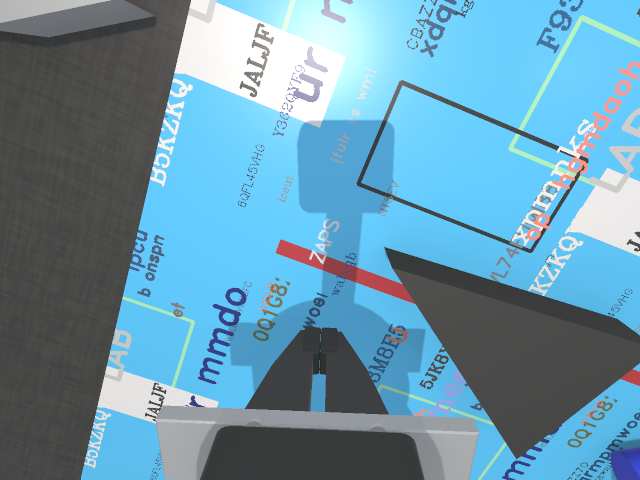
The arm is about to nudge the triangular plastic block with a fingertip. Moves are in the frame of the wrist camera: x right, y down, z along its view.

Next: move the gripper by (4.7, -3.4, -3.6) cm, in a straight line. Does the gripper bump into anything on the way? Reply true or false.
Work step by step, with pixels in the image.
Path of the gripper's tip: (320, 337) to (460, 264)
Height above the table: 1.6 cm to 3.7 cm
Nothing is in the way.
Answer: false
